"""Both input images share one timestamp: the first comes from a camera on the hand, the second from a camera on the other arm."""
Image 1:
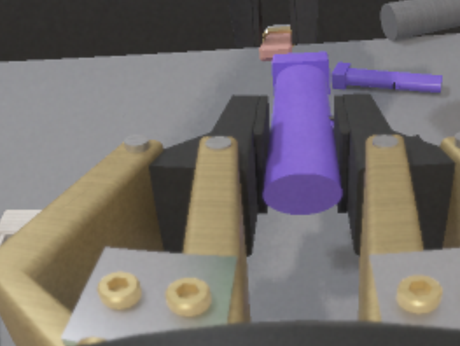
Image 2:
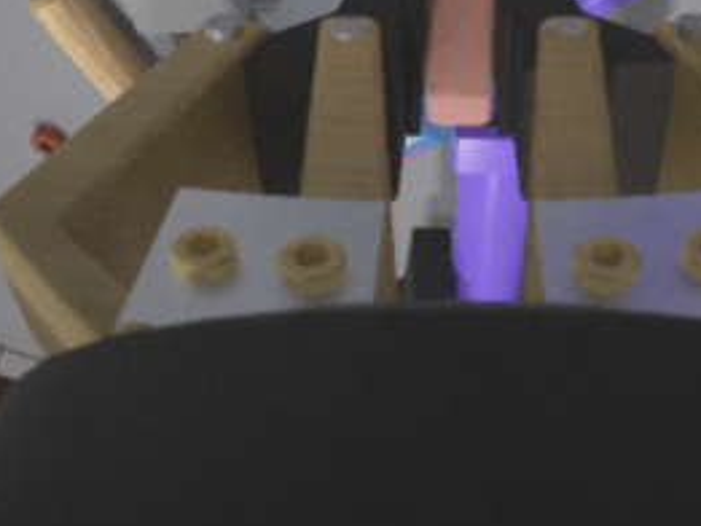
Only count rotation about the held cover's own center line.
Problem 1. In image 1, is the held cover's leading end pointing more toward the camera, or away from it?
away

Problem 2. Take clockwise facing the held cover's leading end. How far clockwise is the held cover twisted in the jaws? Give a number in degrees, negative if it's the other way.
3

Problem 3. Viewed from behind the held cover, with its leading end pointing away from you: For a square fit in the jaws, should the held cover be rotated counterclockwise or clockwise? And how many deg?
clockwise, 3°

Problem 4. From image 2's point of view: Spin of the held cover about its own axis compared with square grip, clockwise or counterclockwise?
clockwise
